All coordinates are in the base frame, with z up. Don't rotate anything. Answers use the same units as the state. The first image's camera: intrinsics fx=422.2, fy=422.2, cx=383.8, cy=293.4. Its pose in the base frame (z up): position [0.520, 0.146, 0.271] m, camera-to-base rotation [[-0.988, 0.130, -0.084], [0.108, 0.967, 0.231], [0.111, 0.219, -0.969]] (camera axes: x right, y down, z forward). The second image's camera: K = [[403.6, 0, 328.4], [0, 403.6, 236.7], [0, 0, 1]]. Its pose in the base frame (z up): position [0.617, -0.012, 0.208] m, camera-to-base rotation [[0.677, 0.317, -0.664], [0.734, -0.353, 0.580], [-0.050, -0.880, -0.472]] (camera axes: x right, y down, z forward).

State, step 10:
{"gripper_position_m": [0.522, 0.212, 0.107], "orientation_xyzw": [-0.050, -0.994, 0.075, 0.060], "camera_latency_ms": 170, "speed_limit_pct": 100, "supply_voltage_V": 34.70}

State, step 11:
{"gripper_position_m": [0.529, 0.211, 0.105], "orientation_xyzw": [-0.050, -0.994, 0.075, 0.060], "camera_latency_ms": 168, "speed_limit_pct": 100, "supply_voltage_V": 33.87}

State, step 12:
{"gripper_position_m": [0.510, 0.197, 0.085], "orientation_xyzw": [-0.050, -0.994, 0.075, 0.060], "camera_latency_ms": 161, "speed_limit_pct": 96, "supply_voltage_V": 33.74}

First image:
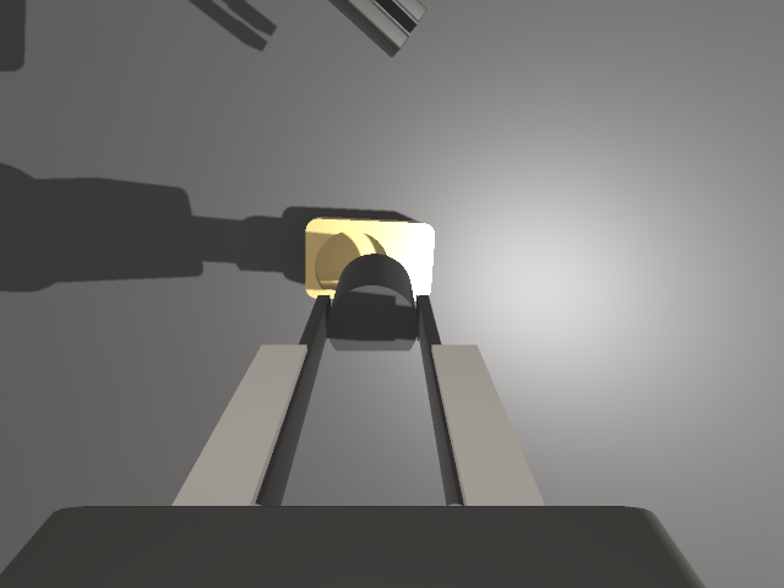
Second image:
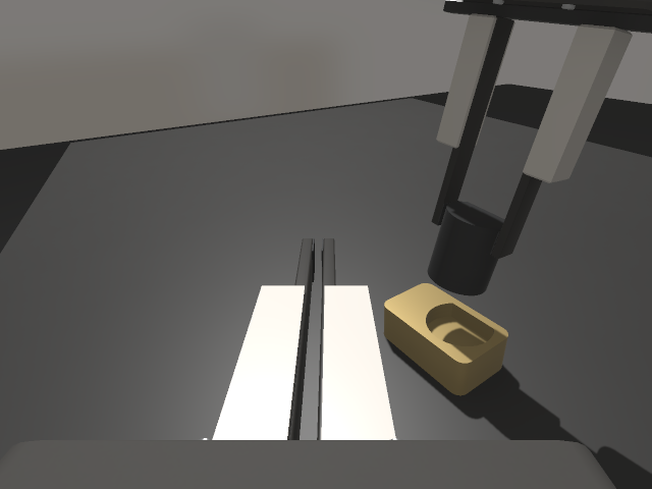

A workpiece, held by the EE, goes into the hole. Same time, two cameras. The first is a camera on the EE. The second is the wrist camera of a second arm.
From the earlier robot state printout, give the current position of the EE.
[0.510, 0.197, 0.085]
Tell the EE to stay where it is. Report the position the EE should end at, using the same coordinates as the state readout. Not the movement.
[0.510, 0.197, 0.085]
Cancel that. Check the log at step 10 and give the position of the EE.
[0.522, 0.212, 0.107]
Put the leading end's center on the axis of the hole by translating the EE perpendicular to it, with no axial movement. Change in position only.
[0.010, -0.008, 0.000]
